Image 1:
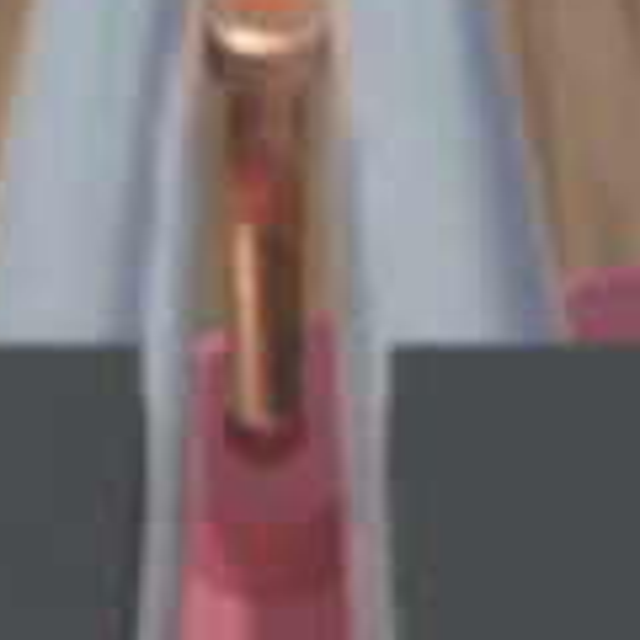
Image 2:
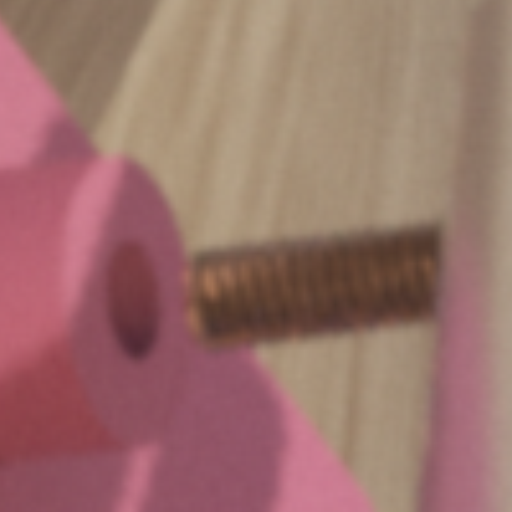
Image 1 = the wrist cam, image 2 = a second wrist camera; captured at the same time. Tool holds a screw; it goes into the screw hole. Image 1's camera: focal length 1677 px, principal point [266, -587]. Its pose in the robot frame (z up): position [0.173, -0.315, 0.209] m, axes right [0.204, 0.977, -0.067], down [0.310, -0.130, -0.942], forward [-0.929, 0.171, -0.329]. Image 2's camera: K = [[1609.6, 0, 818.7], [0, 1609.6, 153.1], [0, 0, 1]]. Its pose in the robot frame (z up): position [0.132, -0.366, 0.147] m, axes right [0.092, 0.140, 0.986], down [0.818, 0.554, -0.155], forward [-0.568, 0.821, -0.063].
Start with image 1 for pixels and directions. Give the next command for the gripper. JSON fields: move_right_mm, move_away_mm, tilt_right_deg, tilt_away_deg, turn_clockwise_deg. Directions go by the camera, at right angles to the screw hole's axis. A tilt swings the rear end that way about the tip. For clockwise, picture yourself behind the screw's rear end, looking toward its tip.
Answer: {"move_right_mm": -0.1, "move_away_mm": 0.5, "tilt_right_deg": 0, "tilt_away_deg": -1, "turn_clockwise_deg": 0}

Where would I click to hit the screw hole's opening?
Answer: [265, 427]

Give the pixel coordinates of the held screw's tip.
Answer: [266, 396]

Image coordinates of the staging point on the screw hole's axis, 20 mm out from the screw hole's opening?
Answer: [265, 182]

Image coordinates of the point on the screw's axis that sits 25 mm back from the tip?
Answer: [266, 71]

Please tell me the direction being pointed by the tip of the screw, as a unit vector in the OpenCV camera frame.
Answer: [0.00, 0.96, 0.29]

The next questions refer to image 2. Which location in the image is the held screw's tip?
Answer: [202, 301]

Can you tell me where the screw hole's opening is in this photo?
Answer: [134, 299]

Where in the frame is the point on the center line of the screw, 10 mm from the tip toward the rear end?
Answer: [418, 272]

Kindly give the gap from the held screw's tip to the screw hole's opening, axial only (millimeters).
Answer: 3 mm

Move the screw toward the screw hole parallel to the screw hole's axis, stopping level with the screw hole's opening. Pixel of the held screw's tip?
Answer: [132, 309]

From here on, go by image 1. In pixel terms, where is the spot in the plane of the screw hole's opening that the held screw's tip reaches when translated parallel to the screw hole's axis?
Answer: [266, 434]

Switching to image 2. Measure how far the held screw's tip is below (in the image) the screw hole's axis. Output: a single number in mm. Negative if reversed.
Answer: 0
